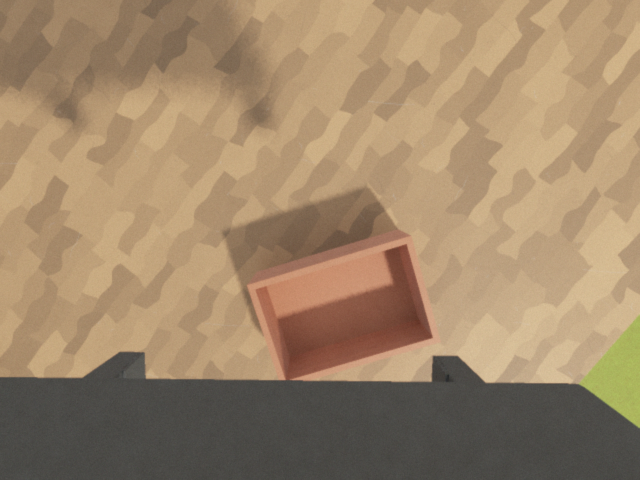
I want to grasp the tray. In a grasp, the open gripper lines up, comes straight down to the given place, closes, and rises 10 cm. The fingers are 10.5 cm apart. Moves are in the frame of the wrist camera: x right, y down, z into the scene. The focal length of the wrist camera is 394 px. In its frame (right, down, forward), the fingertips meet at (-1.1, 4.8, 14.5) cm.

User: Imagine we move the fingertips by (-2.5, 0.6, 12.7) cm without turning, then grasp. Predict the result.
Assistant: It's held firmly, and lifts cleanly.

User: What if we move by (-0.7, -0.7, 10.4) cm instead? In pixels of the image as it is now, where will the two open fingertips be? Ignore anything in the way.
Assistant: (208, 304) and (374, 306)

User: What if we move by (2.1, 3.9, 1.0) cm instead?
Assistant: (210, 459) and (476, 462)

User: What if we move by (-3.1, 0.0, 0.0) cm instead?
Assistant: (60, 368) and (346, 372)

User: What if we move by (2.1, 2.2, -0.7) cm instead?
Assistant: (197, 439) and (497, 442)
